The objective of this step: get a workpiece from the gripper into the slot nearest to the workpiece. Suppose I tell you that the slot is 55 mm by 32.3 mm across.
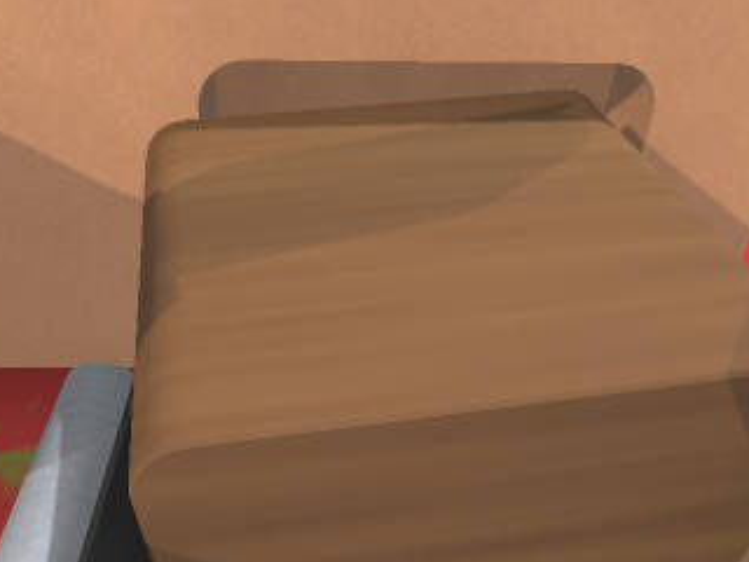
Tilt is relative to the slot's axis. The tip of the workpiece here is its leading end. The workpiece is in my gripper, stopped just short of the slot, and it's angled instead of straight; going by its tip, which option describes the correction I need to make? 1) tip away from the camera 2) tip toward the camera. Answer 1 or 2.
1
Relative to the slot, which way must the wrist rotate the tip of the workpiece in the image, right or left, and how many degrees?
Right, 8.3 degrees
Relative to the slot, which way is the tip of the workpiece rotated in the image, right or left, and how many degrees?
Left, 8.3 degrees
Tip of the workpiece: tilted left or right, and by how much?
Left by 8.3°
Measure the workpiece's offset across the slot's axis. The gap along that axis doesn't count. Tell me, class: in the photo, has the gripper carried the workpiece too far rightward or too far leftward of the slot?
It has carried it too far leftward.
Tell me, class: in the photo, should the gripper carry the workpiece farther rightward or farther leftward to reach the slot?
It should carry it farther rightward.
